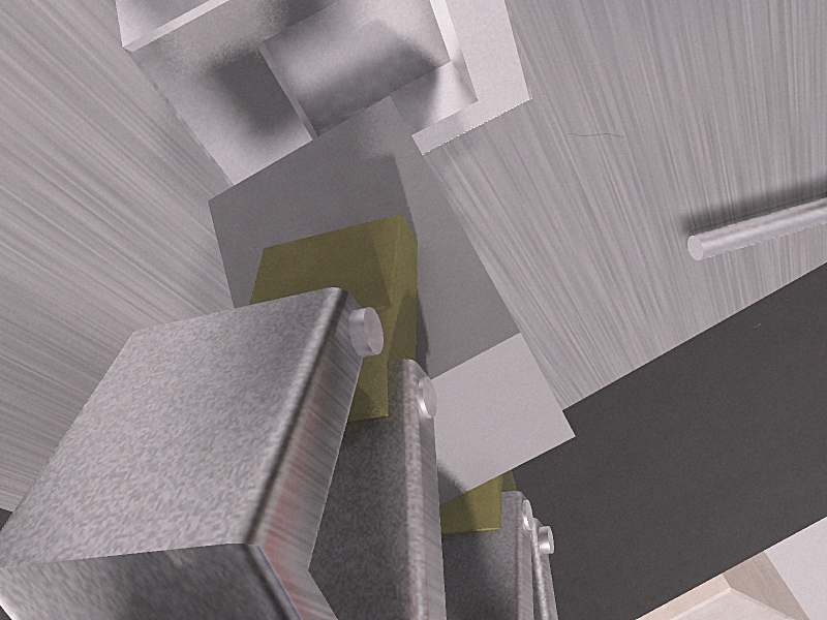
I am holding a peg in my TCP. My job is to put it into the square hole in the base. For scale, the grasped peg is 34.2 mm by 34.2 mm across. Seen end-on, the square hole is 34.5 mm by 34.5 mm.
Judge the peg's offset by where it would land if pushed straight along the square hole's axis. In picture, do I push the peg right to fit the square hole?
Yes
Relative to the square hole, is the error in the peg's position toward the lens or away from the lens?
Away from the lens
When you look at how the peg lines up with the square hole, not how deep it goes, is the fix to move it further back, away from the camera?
No
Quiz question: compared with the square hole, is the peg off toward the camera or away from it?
Away from it
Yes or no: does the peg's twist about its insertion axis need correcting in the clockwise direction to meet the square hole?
Yes
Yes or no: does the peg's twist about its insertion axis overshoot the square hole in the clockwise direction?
No
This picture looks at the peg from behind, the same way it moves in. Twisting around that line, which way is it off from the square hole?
Counterclockwise.
